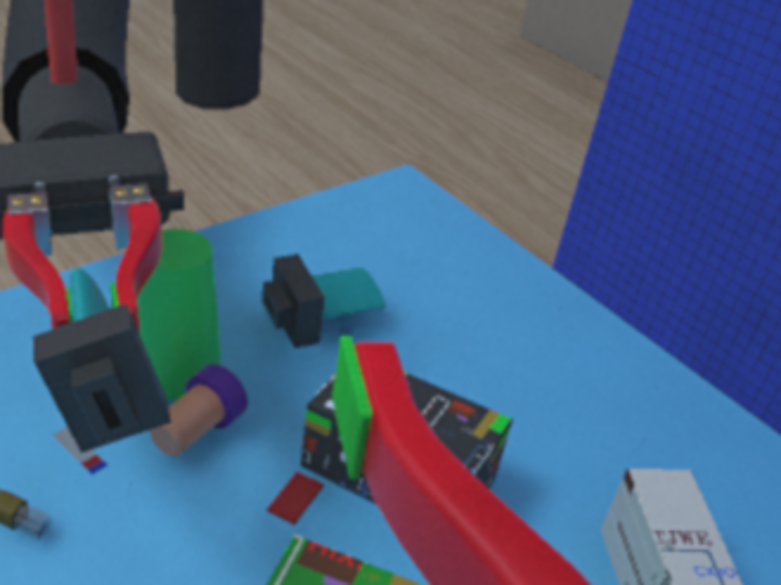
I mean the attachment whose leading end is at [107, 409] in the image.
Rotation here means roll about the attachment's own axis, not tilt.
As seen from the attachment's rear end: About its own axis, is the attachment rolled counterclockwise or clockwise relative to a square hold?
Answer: clockwise

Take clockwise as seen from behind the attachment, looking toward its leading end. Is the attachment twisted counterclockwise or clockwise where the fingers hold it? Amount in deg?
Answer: 16.6 deg clockwise

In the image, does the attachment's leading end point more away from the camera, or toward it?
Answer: toward

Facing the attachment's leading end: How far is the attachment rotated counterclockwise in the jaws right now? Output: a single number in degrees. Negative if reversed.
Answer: 16.6
